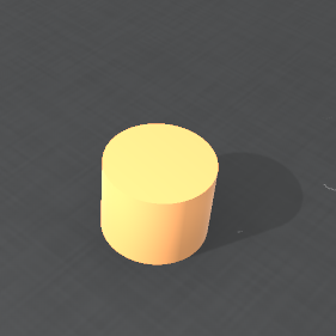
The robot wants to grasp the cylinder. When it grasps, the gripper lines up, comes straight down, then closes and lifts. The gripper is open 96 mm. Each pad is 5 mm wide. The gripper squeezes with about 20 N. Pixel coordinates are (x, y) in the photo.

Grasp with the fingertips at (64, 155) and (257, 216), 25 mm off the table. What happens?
It's held firmly, and lifts cleanly.
